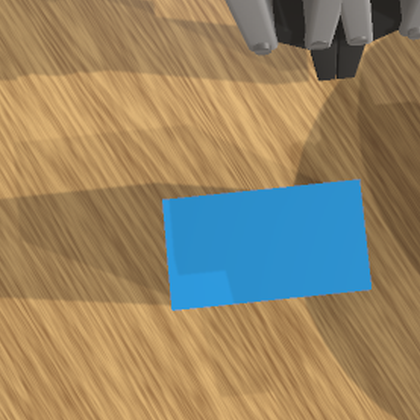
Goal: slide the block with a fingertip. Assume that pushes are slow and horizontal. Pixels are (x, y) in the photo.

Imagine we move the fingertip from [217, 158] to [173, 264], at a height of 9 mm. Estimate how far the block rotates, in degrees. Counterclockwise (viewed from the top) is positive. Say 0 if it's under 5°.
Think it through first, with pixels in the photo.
In the photo, it goes mostly down.
The center of mass is at [272, 248].
The push's line passes left of the center of mass.
Pushing down, left of the center of mass, turns it counterclockwise.
Answer: 36
